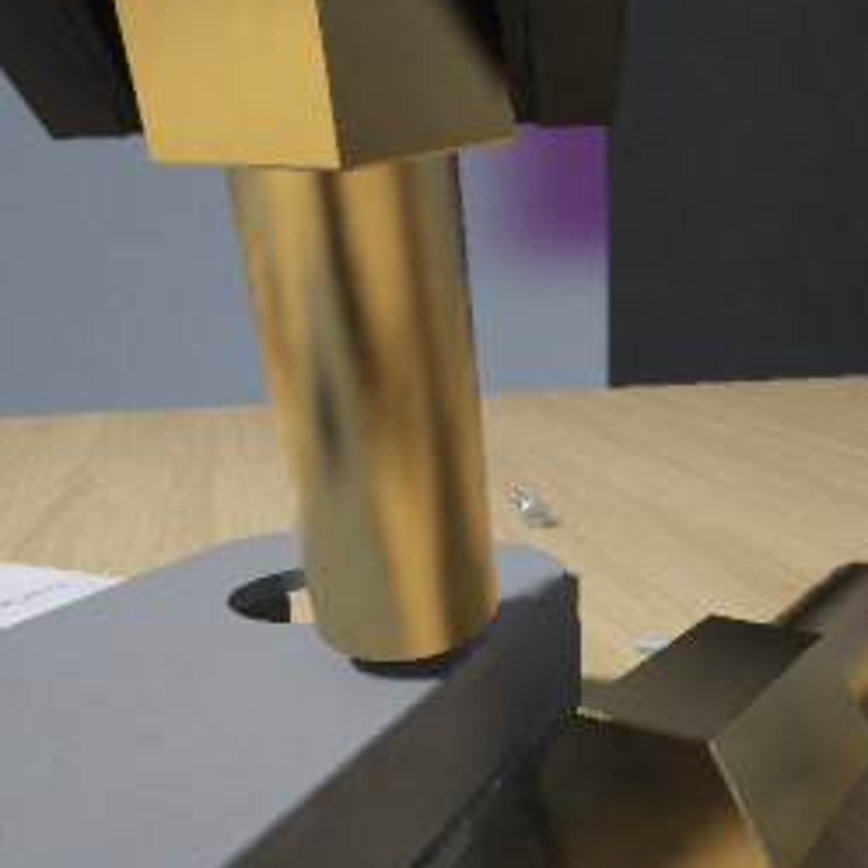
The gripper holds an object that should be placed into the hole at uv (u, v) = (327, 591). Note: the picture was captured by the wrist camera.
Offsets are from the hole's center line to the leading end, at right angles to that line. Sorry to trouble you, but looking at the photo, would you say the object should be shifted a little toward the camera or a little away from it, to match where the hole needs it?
away
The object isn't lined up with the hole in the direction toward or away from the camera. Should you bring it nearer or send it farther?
Farther
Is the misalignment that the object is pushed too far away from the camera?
No
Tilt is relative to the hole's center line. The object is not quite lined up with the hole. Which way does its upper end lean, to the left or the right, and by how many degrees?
To the left, 5°
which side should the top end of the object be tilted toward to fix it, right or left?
right
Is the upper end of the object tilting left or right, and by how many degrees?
Left, 5 degrees
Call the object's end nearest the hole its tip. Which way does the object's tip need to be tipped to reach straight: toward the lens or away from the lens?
Toward the lens, by 15°.
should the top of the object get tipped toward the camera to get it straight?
no
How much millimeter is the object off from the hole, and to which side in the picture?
10.1 mm to the right
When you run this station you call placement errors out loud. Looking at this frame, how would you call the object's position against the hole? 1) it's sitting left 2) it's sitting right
2
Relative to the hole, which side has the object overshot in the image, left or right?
Right
